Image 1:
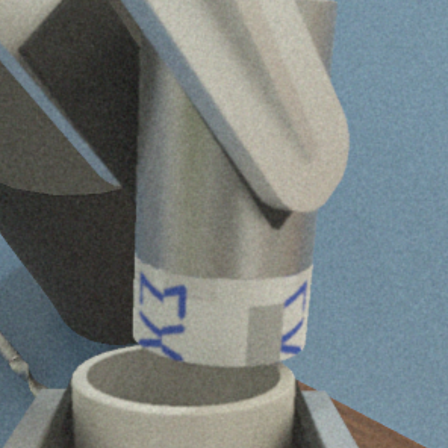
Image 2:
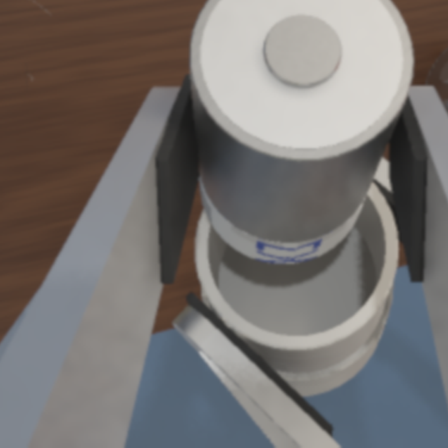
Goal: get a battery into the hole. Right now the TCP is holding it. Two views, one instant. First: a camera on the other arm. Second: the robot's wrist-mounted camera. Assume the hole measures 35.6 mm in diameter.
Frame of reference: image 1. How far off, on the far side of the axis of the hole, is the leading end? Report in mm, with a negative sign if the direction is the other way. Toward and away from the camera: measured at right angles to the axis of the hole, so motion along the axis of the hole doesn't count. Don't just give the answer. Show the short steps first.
Image 1: leading end at (218, 337), hole at (183, 373)
Image 2: leading end at (282, 182), hole at (296, 244)
Let g be the gap along the axis, d the offset away from image 1's camera, and s the offset to the right in image 1
s ≈ 6.5 mm
In image 1 it looks 6.9 mm out along the axis: 0.95 g + 0.31 d - 0.01 s = 6.9
In image 2 it looks -2.5 mm across the axis (right is positive): -0.72 d + 0.7 s = -2.5
Solving: g = 4.1 mm, d = 9.8 mm
So: 9.8
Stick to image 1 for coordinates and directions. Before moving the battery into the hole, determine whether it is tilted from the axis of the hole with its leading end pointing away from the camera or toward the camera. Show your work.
If it were straight, the battery would be seen about 74° from end-on
It's seen about 71° from end-on
Its back end leans 74 - 71 = 3° toward the camera, so its leading end points away from the camera
So: away
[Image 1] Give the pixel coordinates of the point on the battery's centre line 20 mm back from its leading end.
(224, 235)
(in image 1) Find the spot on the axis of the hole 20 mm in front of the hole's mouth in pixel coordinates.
(184, 265)
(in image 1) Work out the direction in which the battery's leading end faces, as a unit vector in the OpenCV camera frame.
[-0.04, 0.94, 0.34]
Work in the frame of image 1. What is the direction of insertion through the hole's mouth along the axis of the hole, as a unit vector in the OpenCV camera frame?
[0.00, 0.96, 0.29]
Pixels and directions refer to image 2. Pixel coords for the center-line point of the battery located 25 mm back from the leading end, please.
(289, 138)
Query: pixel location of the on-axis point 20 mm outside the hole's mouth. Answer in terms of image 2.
(296, 215)
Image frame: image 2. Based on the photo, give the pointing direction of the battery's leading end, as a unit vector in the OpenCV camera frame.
[-0.07, 0.44, 0.89]
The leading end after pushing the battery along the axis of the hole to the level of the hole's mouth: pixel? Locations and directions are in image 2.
(283, 188)
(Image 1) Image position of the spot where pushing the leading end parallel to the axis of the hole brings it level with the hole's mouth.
(218, 357)
